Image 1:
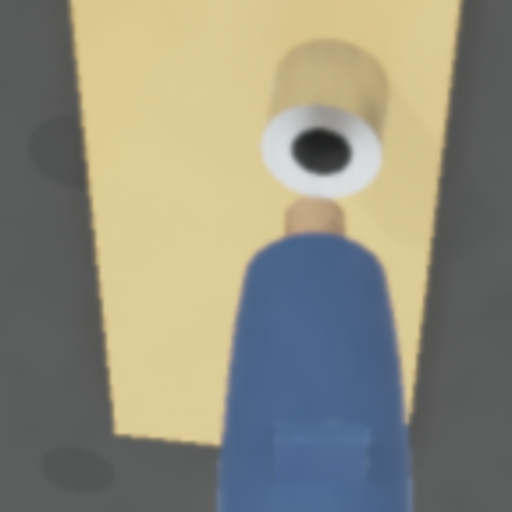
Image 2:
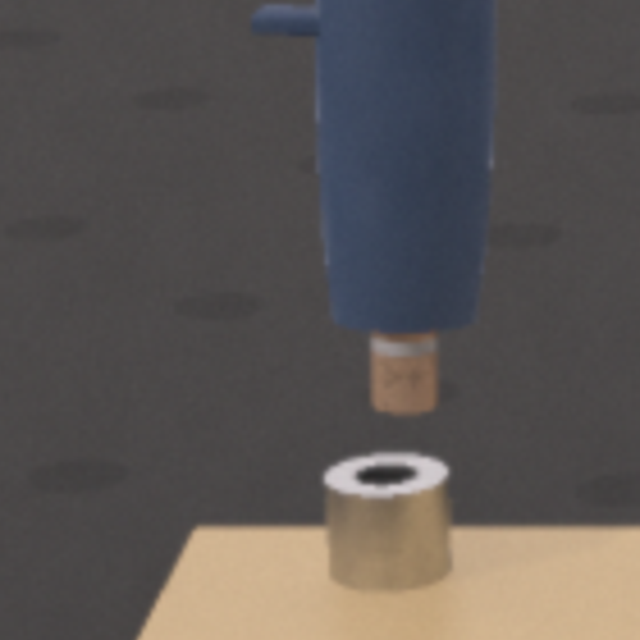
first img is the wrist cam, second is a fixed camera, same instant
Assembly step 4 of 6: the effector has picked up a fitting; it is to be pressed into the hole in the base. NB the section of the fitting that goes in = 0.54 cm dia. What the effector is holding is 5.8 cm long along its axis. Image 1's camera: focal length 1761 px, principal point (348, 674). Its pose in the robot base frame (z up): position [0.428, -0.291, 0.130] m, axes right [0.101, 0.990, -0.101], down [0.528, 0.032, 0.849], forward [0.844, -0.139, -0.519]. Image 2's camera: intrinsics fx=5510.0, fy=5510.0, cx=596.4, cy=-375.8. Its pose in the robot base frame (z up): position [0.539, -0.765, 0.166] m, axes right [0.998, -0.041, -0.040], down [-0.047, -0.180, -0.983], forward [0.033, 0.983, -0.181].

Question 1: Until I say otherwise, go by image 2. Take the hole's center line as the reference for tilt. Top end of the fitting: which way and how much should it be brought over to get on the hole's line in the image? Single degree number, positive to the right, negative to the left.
-3°

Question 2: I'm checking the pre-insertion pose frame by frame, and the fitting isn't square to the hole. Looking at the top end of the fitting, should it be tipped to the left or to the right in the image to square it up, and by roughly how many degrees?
To the left, about 3°

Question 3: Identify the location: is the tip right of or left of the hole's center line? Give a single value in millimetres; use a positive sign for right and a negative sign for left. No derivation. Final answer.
1.9

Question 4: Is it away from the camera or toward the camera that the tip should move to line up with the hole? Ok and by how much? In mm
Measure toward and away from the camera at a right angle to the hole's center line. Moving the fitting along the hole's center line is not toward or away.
0.1 mm away

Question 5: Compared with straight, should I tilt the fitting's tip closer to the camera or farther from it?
Farther from the camera.

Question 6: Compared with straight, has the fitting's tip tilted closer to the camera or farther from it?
Closer to the camera.
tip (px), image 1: (315, 216)
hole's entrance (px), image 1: (321, 152)
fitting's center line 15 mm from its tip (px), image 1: (315, 350)
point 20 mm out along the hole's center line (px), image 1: (294, 321)
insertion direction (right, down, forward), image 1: [0.10, -0.85, 0.52]
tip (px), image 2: (404, 406)
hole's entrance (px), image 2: (386, 474)
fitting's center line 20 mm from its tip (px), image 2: (405, 173)
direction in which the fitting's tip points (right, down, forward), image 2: [-0.01, 1.00, 0.07]
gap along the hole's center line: 6.0 mm
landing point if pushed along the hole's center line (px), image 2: (408, 474)
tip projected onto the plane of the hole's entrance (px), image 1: (322, 168)
